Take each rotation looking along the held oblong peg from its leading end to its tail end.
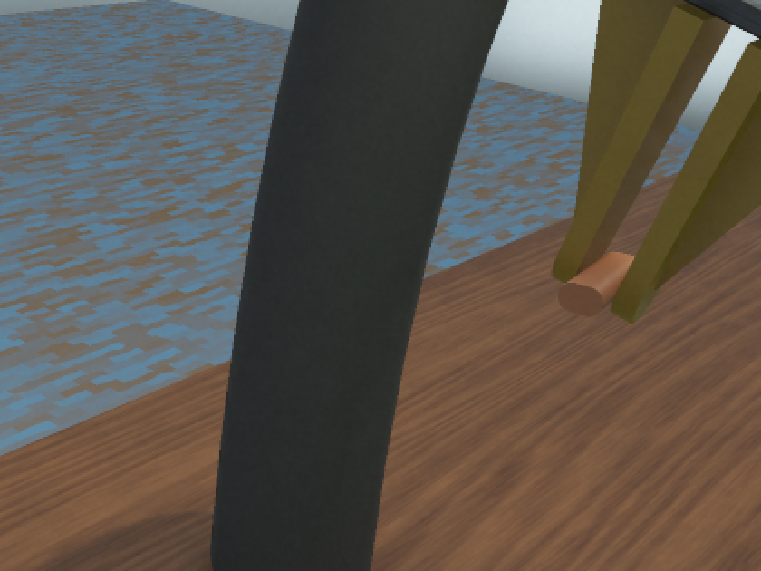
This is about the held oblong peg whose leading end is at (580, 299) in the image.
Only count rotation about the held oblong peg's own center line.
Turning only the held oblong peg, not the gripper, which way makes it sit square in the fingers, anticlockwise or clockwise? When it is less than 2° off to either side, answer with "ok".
clockwise

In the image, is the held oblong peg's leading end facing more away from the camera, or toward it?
toward
